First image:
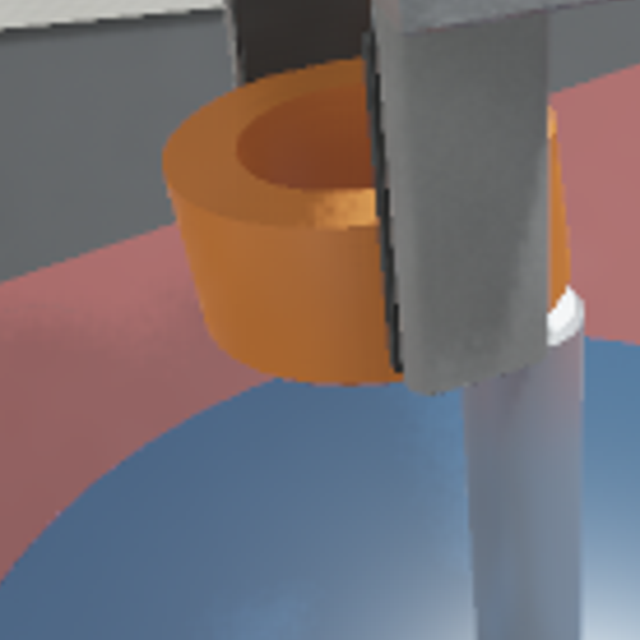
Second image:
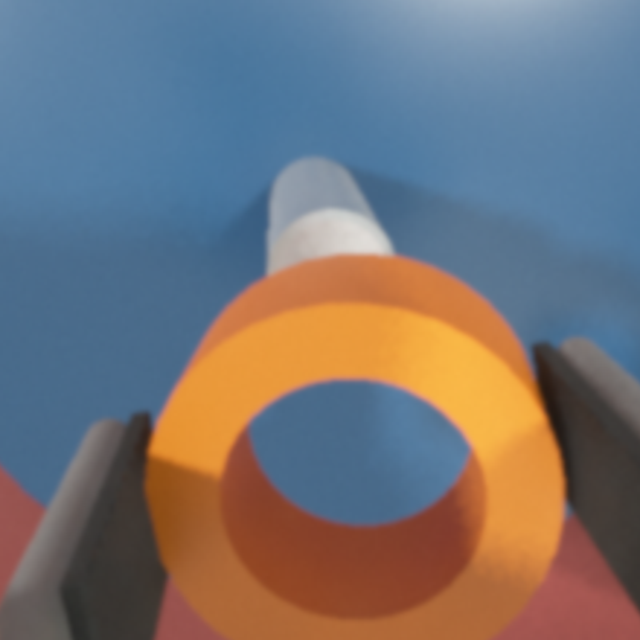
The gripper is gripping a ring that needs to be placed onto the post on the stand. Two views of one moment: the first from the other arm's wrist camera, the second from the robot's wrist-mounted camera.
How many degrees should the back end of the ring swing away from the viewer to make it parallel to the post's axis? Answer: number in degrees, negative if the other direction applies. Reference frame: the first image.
-6
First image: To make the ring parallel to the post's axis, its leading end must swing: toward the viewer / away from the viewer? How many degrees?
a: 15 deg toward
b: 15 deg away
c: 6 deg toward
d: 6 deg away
d
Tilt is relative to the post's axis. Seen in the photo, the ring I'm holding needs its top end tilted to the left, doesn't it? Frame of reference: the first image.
No
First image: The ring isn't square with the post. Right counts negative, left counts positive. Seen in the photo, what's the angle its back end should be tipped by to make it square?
-5°
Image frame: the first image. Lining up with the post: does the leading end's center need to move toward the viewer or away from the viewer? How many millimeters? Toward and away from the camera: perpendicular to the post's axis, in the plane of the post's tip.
Away, 6 mm
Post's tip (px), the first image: (520,304)
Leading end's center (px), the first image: (392,283)
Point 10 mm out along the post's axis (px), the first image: (518,235)
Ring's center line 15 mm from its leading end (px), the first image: (368,160)
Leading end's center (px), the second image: (360,423)
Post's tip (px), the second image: (332,275)
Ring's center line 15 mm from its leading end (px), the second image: (354,487)
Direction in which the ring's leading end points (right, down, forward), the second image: [0.05, -0.28, 0.96]
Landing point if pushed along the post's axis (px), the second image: (355,398)
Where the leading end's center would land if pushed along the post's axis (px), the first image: (397,341)
